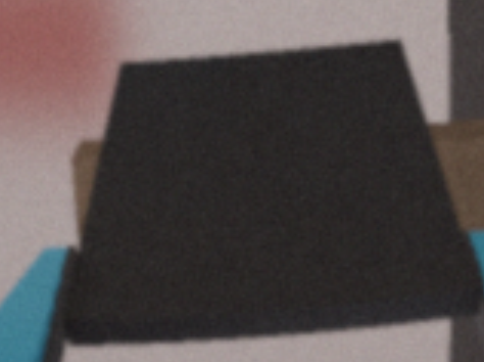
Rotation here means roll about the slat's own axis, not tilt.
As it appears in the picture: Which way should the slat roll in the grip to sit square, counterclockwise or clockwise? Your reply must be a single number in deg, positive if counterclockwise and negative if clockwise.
-3
